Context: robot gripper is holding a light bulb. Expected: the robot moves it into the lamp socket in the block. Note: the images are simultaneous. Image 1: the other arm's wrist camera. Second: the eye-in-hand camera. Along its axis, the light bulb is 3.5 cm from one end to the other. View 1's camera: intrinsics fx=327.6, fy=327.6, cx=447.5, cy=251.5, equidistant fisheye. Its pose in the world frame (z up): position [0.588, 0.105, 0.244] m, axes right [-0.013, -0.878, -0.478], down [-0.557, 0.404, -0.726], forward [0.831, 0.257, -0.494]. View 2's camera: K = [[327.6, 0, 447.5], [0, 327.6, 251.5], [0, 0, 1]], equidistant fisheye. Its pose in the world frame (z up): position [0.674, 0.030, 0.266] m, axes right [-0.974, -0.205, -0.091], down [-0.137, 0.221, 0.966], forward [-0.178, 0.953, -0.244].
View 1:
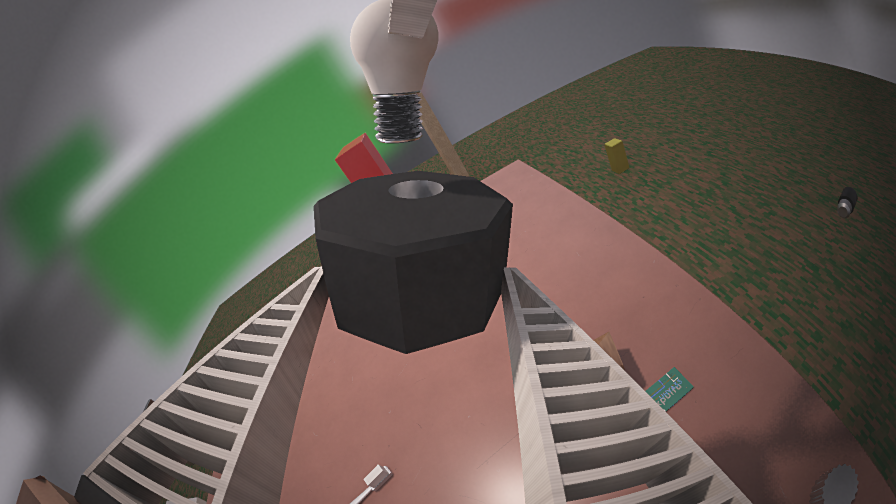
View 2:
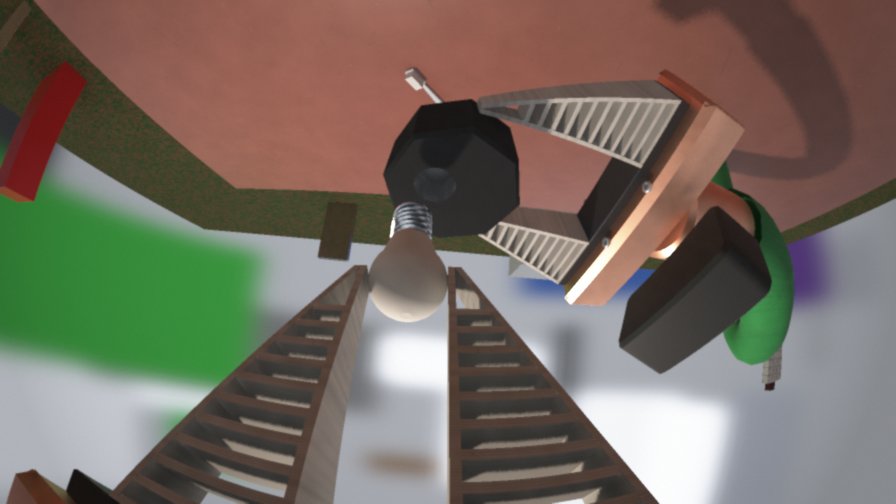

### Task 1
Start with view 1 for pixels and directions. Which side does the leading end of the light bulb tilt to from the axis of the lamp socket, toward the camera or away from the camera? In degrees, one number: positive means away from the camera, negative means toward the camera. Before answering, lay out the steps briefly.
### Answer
If it were straight, the light bulb would be seen about 80° from end-on
It's seen about 76° from end-on
Its rear end leans 80 - 76 = 4° toward the camera, so its leading end points away from the camera
Final answer: 4
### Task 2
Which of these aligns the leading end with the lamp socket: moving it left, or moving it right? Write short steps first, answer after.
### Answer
Leading end at (399, 137), lamp socket at (415, 188)
Gap along the axis ≈ 11.9 mm
Pushed straight in, it lands at (401, 182)
Its miss has a component of 14.0 px left
Scale that way ≈ 3.94 px/mm
Offset = 14.0 / 3.94 = 3.6 mm
Final answer: right
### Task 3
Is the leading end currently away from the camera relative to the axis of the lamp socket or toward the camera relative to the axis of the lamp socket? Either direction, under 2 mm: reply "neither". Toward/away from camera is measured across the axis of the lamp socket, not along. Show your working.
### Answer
View 1: leading end at (399, 137), lamp socket at (415, 188)
View 2: leading end at (412, 215), lamp socket at (434, 185)
Let g be the gap along the axis, d the offset away from view 1's camera, and s the offset to the right in view 1
s ≈ -3.6 mm
In view 1 it looks 13.1 mm out along the axis: 0.94 g + 0.33 d + 0.01 s = 13.1
In view 2 it looks -5.6 mm across the axis (right is positive): -1.0 d - 0.01 s = -5.6
Solving: g = 12.0 mm, d = 5.6 mm
Final answer: away
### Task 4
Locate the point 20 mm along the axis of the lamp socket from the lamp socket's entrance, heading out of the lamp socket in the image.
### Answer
(413, 107)
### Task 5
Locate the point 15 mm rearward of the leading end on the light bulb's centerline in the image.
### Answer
(395, 78)
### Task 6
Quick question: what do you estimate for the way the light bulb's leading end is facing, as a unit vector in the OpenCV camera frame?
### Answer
[0.01, 0.83, 0.56]
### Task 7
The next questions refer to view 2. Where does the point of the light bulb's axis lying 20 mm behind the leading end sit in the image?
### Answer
(409, 266)
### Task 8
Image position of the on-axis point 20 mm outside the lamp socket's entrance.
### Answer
(429, 226)
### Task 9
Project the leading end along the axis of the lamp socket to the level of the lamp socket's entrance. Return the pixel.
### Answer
(417, 192)
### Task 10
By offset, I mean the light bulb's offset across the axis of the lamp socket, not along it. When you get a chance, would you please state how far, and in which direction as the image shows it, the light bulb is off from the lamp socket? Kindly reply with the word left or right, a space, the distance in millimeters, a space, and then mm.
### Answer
left 5.4 mm
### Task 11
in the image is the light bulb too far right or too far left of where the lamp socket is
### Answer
too far left
